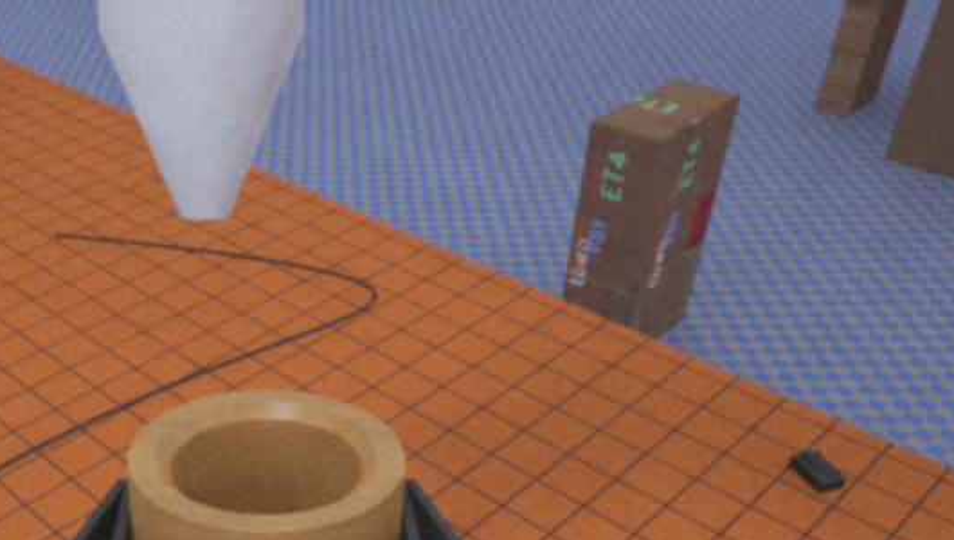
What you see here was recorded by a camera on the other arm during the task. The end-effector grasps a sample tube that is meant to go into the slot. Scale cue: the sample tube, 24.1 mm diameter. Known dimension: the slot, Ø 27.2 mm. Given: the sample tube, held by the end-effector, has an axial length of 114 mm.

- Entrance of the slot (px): [266, 452]
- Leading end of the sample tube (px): [204, 216]
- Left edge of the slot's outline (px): [169, 454]
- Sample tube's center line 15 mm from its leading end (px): [202, 90]
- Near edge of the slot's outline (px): [269, 506]
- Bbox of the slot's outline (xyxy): [169, 407, 363, 505]
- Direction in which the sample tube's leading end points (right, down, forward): [0.00, 0.95, 0.32]

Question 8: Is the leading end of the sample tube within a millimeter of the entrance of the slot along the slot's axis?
No
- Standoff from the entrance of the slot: 33.9 mm
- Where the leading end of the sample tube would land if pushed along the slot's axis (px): [211, 450]
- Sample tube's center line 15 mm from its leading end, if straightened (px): [201, 93]

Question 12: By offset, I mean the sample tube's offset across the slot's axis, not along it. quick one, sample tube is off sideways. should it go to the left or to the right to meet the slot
to the right

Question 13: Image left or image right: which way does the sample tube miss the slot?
Image left

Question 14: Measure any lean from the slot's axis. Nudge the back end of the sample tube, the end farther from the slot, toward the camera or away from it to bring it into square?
Toward the camera

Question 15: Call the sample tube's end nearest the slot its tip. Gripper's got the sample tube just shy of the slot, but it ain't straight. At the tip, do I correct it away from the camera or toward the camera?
Away

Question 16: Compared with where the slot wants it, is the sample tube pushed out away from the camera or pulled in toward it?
Pushed out

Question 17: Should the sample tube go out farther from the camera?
No
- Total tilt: 11 deg
